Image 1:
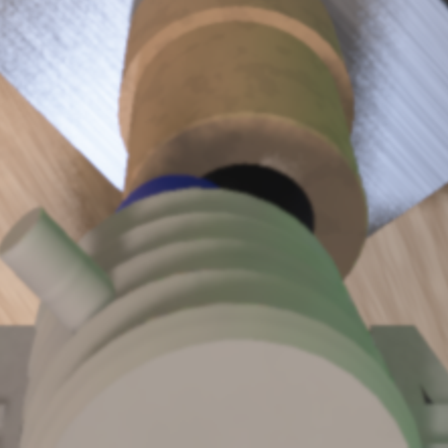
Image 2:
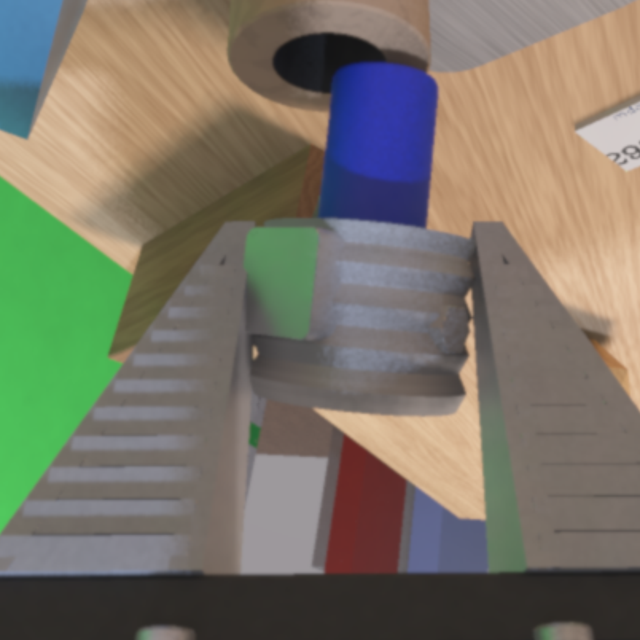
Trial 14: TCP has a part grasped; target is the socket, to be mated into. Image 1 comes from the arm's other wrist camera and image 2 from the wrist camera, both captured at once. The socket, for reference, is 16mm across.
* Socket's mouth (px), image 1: (244, 224)
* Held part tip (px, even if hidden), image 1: (175, 236)
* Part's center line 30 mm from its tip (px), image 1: (205, 406)
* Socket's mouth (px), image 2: (329, 65)
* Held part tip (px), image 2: (386, 80)
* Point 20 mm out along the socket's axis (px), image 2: (327, 198)
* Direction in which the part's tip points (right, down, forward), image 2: [0.10, -0.99, 0.14]
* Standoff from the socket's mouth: 2.3 mm
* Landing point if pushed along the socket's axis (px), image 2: (386, 65)
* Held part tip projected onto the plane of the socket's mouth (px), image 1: (175, 223)
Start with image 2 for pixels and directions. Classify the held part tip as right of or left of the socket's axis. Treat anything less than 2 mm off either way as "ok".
Right
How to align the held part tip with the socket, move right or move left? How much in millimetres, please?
Left, 7.8 mm
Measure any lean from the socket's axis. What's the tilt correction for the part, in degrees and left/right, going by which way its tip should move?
5.6° left
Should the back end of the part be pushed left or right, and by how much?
Right, 5.6°
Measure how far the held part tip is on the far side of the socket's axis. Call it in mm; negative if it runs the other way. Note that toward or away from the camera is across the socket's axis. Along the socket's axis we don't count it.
0.1
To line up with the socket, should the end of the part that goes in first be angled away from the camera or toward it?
away
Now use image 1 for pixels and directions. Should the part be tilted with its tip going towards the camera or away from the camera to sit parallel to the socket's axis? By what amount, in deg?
Towards, 12.9°
